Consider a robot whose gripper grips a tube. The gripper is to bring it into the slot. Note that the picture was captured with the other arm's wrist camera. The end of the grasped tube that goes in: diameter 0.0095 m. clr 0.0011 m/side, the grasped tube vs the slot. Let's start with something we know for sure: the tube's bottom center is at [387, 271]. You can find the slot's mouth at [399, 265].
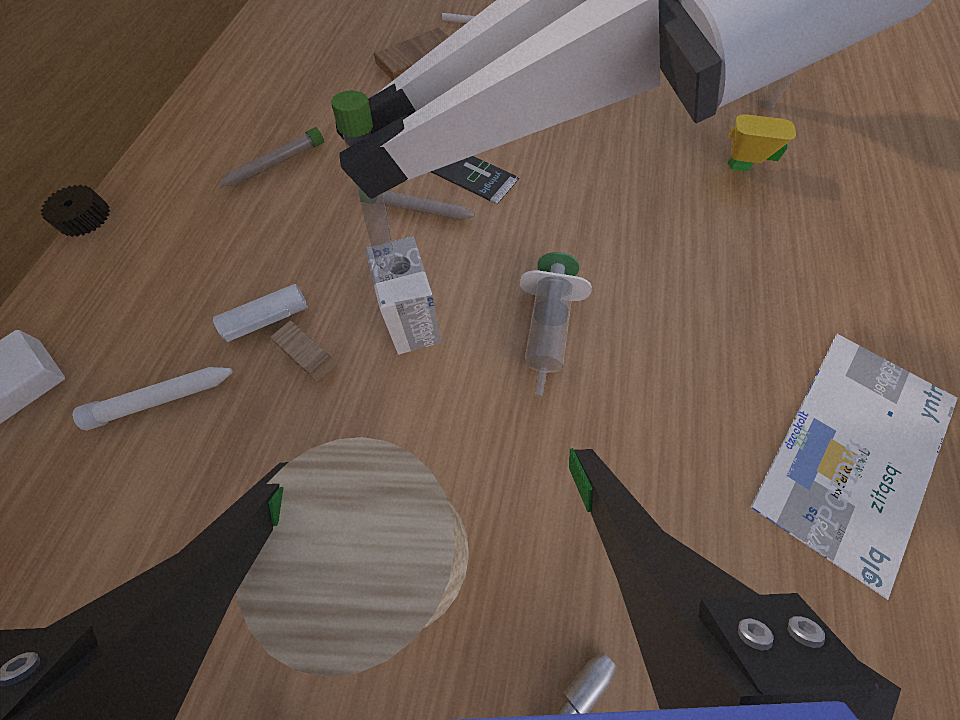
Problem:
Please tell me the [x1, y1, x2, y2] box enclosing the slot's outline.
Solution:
[388, 256, 410, 274]
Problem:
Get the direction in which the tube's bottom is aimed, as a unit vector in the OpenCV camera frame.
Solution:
[-0.03, 0.50, 0.86]
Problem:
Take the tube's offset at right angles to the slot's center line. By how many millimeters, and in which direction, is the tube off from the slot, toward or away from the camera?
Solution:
10 mm toward the camera
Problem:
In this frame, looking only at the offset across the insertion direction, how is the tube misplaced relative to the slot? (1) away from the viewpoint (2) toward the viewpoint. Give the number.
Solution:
2
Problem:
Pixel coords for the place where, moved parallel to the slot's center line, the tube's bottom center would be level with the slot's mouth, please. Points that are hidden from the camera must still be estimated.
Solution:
[391, 283]
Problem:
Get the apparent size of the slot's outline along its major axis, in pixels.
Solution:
23 px
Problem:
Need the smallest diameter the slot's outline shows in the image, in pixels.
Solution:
18 px
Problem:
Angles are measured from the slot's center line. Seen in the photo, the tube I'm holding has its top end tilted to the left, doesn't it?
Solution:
No
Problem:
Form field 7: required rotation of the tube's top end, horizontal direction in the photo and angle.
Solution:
Left, 4°
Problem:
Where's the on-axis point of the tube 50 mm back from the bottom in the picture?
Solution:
[368, 185]
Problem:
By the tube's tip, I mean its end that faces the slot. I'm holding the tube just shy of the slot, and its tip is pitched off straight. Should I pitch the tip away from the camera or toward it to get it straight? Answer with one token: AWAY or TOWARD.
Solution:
AWAY
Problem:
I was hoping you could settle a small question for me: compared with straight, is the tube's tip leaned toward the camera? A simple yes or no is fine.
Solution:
Yes
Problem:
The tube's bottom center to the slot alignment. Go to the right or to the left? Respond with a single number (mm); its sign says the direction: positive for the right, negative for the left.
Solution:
+6
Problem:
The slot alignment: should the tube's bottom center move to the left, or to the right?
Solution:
right
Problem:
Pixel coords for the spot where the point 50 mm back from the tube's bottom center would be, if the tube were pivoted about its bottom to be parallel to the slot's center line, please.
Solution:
[362, 193]
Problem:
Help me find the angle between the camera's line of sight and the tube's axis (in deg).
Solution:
42 degrees
